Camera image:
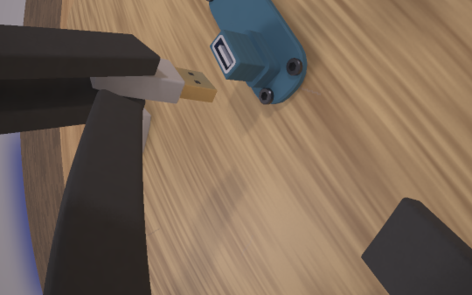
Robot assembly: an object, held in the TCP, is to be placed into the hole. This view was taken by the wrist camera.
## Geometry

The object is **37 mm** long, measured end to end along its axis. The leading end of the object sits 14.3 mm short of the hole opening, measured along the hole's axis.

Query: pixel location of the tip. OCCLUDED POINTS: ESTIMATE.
(207,87)
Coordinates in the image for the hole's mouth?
(223,53)
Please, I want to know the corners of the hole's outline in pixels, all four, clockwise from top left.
(220,37), (233,62), (226,71), (213,46)
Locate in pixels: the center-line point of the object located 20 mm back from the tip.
(148,77)
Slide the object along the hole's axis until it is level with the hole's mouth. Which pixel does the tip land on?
(240,89)
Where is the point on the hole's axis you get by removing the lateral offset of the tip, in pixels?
(191,48)
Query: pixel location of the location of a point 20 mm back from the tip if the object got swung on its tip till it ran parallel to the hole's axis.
(152,82)
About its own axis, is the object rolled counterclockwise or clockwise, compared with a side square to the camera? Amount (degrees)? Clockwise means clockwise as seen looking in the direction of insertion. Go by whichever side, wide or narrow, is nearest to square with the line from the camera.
Clockwise, 24°
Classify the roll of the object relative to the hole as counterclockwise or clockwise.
Counterclockwise
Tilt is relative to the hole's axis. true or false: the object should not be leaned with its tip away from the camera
false
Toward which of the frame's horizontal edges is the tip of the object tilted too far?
Toward the bottom edge
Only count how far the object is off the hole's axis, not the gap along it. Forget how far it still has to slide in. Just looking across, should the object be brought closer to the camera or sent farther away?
farther away
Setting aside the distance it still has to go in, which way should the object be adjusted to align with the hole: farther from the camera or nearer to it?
Farther
